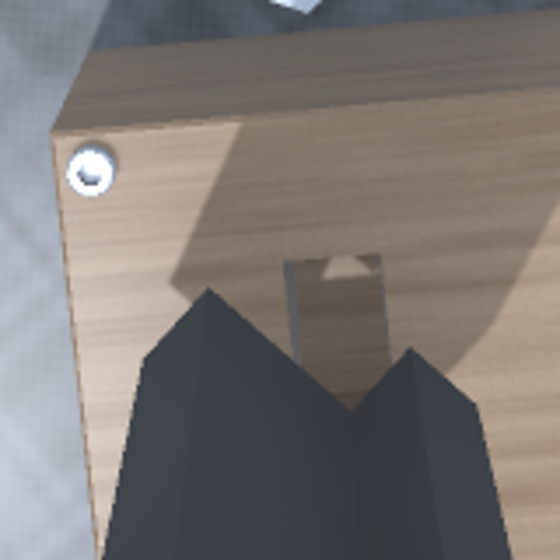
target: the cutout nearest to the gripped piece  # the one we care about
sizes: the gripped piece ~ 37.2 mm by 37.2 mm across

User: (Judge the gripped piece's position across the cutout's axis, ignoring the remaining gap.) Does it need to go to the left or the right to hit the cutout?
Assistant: right
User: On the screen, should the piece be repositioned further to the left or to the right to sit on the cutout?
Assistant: It should be repositioned further to the right.
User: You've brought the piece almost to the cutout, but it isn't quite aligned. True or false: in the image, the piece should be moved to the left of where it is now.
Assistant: False
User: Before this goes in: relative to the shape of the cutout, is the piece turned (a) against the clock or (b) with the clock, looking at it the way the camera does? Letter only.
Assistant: a
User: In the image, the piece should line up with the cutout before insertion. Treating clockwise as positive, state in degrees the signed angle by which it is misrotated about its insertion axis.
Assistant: -43.0°
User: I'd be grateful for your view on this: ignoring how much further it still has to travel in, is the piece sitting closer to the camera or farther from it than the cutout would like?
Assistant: closer
